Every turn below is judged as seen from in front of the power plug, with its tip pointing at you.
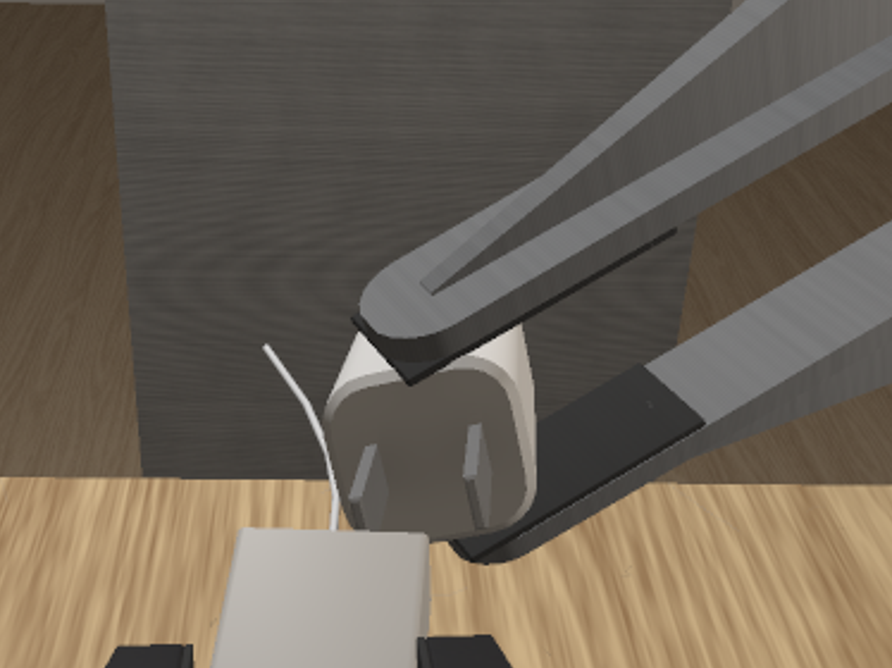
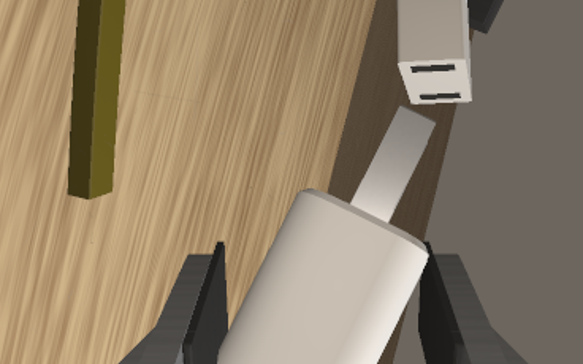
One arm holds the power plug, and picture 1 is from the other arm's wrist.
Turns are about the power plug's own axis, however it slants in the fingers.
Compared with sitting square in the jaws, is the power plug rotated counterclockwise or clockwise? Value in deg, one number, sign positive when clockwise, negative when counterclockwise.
2
